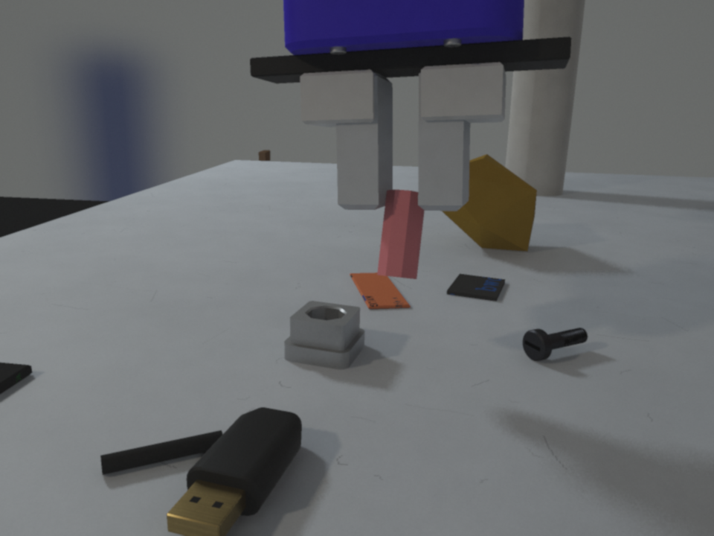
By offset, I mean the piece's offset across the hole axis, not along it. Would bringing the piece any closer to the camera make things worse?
Yes

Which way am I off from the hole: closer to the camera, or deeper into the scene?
Closer to the camera.

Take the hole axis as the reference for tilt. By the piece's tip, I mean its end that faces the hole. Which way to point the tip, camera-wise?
Away from the camera.

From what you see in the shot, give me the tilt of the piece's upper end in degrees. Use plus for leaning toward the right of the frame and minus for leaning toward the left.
5°

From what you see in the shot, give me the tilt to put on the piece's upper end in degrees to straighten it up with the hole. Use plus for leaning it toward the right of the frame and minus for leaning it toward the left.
-5°

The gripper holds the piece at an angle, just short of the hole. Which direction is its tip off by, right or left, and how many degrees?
Left, 5 degrees

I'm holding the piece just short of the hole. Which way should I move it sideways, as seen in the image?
Left.
